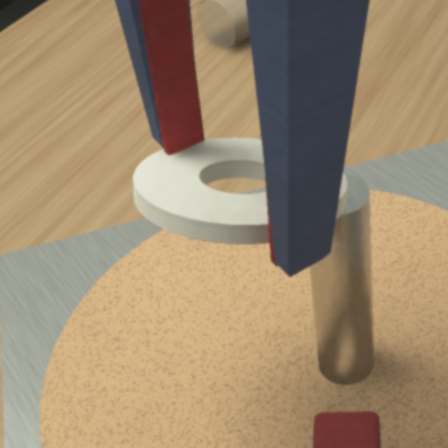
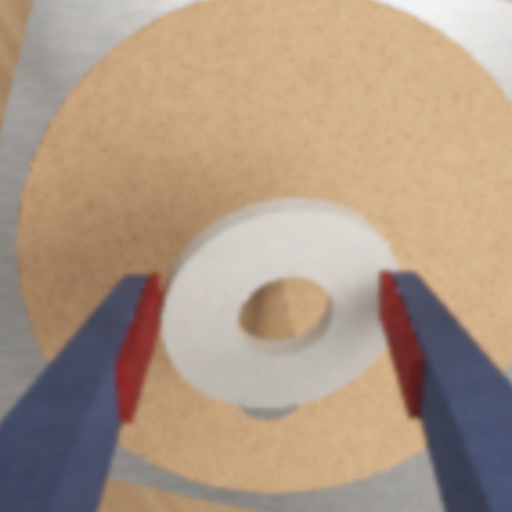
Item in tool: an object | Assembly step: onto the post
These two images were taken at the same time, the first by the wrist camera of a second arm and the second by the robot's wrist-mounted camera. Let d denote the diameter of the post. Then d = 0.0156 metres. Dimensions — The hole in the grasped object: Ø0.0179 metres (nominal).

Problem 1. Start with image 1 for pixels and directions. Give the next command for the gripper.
Swing the object's tail end 8 degrees left and 13 degrees closer to the camera, pivoting on its leading end. Move the object 21.0 mm right and 11.2 mm farther from the camera. Then slide it straight on.
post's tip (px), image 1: [336, 193]
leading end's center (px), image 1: [241, 195]
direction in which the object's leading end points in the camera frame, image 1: [-0.07, 0.91, 0.41]
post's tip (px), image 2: [269, 388]
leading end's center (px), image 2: [280, 303]
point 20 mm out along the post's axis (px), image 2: [277, 438]
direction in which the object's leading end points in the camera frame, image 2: [-0.16, -0.45, 0.88]
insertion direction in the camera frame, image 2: [-0.04, -0.22, 0.97]
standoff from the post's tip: 11.3 mm
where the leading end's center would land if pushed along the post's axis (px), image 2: [275, 281]
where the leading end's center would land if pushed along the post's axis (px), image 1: [247, 234]

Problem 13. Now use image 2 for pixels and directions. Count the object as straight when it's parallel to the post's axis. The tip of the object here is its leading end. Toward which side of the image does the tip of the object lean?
Left

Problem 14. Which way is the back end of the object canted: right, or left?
It's canted right.
